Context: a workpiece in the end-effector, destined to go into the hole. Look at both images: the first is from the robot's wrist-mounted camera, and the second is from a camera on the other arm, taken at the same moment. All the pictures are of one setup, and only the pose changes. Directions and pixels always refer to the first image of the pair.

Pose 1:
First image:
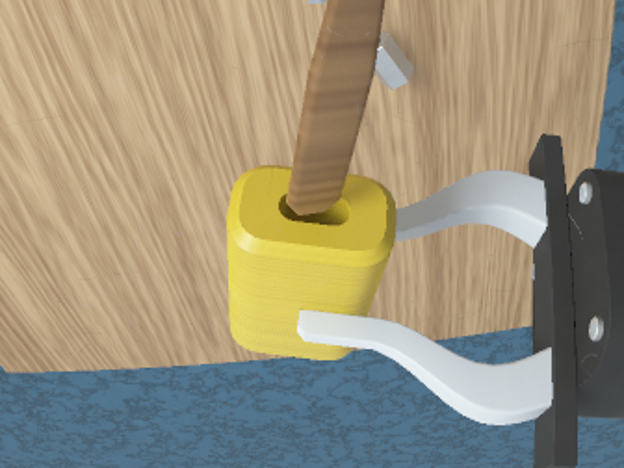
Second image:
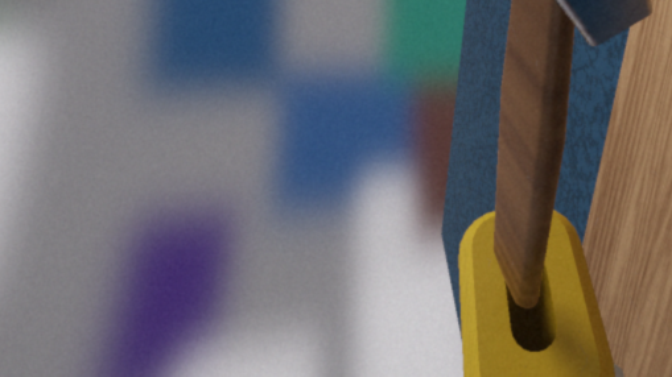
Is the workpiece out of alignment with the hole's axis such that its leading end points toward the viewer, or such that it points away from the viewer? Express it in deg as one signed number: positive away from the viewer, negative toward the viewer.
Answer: -3
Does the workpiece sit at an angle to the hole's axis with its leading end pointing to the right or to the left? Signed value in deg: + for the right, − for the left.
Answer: -2
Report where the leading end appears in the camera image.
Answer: (311, 209)
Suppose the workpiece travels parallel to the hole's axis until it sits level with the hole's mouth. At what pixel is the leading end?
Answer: (309, 218)

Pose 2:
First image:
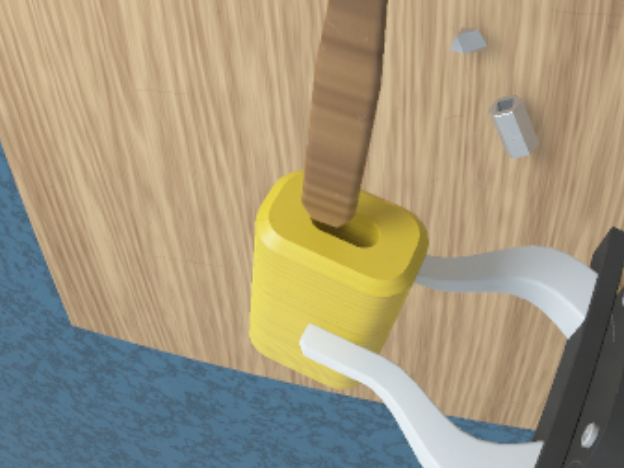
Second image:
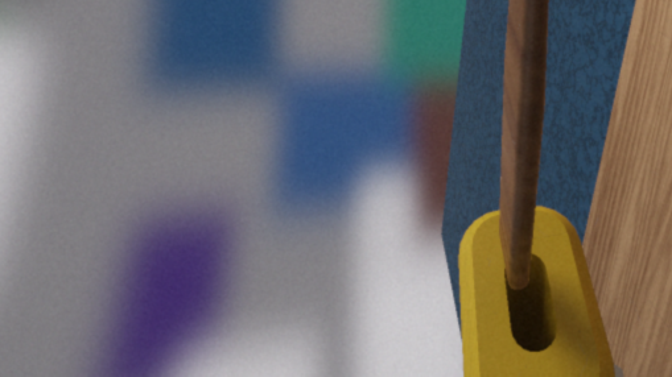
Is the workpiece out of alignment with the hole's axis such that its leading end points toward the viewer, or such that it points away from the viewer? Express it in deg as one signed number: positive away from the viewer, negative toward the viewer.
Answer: -3
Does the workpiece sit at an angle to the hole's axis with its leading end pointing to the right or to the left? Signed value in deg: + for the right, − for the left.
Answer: 2
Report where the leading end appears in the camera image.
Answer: (326, 219)
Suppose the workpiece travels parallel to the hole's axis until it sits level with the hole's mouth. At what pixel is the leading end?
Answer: (324, 225)

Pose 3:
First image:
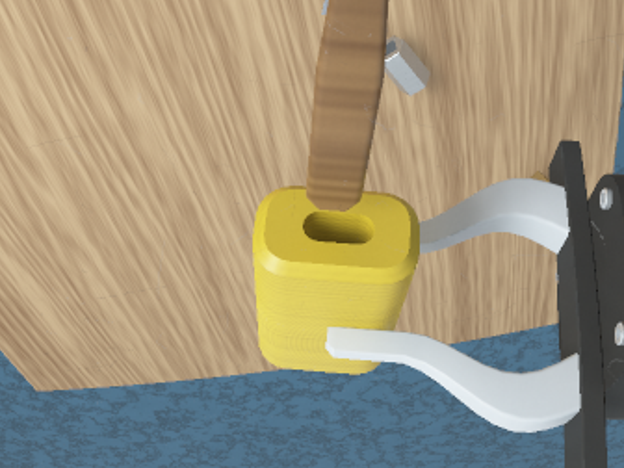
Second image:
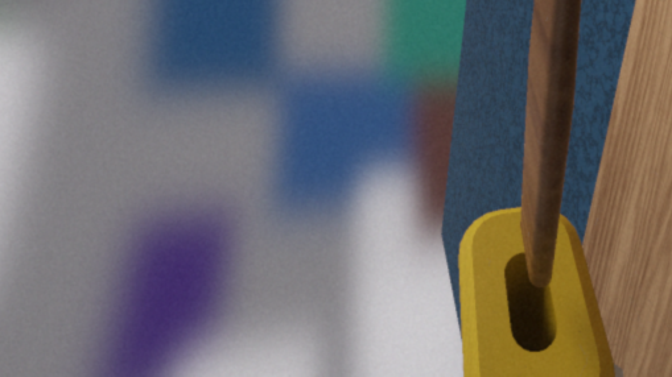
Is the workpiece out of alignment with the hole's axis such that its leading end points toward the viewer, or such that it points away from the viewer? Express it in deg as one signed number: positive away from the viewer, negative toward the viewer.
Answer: -2
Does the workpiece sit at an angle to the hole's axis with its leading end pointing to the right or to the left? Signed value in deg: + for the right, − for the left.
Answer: -1
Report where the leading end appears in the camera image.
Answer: (332, 206)
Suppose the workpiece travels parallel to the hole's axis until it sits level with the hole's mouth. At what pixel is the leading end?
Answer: (330, 222)
